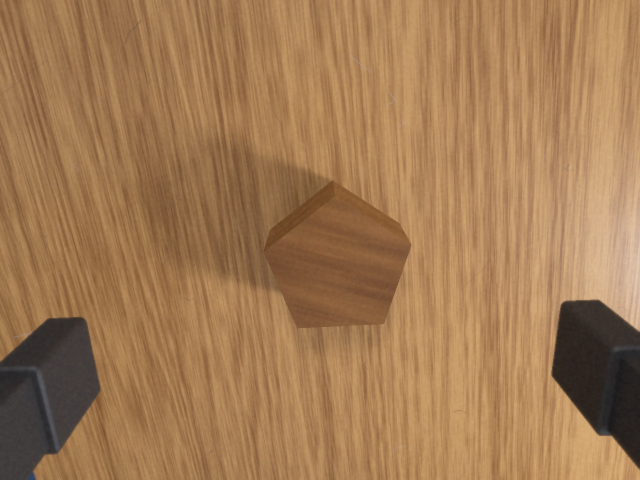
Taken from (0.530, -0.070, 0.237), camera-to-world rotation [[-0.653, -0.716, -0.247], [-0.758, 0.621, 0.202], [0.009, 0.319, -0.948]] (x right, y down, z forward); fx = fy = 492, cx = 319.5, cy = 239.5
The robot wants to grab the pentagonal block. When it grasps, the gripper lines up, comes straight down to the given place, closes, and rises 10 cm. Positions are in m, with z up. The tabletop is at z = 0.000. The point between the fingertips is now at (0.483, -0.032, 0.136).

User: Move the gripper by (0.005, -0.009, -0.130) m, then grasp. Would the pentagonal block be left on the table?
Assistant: Yes.

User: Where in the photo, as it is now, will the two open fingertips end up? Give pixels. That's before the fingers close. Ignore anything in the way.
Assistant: (215, 189) and (440, 182)

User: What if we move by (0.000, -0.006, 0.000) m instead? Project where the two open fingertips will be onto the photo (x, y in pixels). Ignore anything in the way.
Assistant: (111, 340) and (576, 325)

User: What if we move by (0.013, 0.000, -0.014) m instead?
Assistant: (78, 292) and (502, 277)

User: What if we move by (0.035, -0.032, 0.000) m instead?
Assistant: (66, 150) and (596, 132)

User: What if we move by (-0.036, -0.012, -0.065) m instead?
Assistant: (264, 305) and (552, 295)
